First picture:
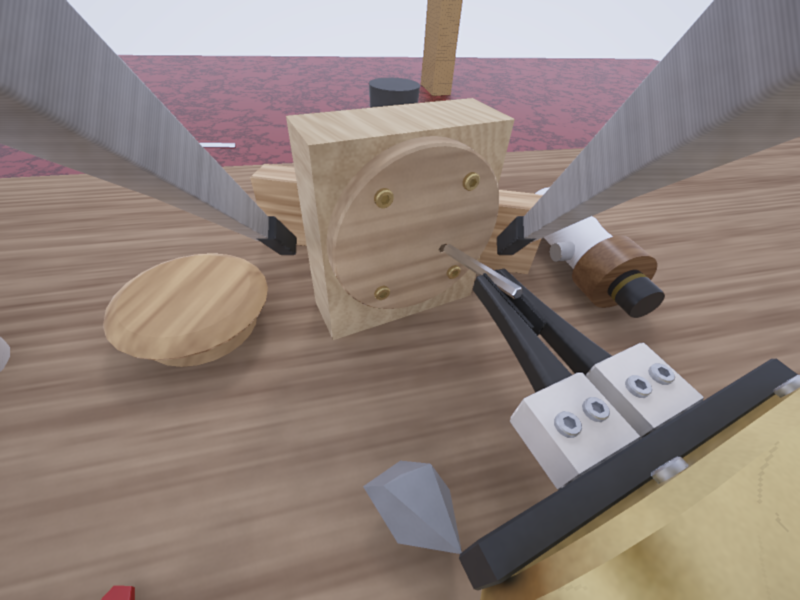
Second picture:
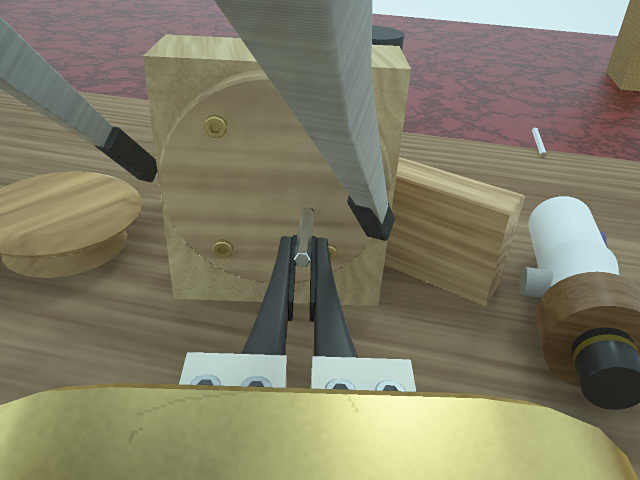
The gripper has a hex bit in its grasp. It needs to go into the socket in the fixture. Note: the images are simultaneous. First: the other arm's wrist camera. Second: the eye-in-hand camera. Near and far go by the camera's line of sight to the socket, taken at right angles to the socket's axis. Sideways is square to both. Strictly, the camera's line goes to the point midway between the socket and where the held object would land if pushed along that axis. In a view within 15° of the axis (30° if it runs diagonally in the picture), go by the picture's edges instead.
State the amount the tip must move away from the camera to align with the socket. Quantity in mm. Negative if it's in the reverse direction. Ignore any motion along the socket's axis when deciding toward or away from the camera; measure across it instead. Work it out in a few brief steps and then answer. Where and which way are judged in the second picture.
The second picture: tip at (307, 212), socket at (308, 213)
The first picture: tip at (447, 248), socket at (443, 248)
Let g be the gap along the axis, d the offset away from the second picture's camera, and s the offset to the right in the second picture
s ≈ -0.2 mm
In the second picture it looks -0.1 mm out along the axis: 0.5 g + 0.87 d = -0.1
In the first picture it looks 1.1 mm out along the axis: 0.75 g + 0.51 d + 0.42 s = 1.1
Solving: g = 2.7 mm, d = -1.7 mm
=> 1.7
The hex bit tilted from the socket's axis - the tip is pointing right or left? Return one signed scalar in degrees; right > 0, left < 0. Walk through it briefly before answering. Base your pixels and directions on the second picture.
Tip at (307, 212)
30 mm back along its center line: (303, 249)
If it were straight, that would be at (305, 278)
The difference has a component of 2.9 px left
At about 4.46 px/mm, that's 2.9 / 4.46 = 0.7 mm
Its back end leans asin(0.7 / 30) = 1° that way, so its tip points right
=> 1
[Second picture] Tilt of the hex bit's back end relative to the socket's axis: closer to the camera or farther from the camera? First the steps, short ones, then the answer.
Tip at (307, 212)
30 mm back along its center line: (303, 249)
If it were straight, that would be at (305, 278)
The difference has a component of 27.1 px closer to the camera
At about 3.63 px/mm, that's 27.1 / 3.63 = 7.5 mm
Its back end leans asin(7.5 / 30) = 14° that way, so its tip points farther from the camera
=> Closer
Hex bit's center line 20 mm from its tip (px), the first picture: (481, 270)
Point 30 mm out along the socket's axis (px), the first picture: (493, 301)
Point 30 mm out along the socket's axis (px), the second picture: (306, 277)
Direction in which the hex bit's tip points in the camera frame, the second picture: [0.01, -0.32, 0.95]
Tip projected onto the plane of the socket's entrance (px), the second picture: (307, 208)
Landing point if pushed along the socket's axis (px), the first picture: (443, 244)
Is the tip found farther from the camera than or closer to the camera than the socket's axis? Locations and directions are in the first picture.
Closer
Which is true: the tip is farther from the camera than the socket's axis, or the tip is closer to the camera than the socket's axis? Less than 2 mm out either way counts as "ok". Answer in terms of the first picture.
ok
